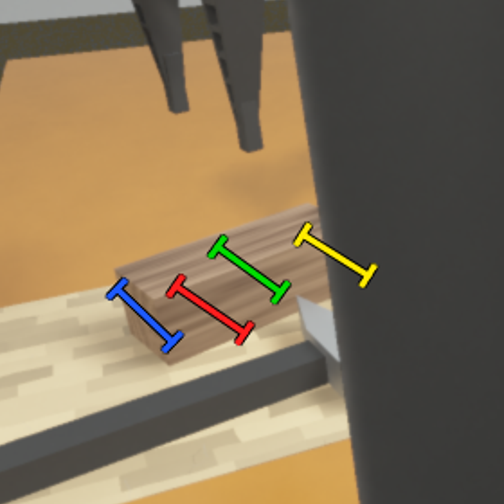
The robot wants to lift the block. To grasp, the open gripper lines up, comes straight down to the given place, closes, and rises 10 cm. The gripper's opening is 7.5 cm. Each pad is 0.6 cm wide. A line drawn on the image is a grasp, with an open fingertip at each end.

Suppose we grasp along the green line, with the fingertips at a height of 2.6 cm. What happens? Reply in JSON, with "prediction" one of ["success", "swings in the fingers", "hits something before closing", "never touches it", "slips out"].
{"prediction": "success"}
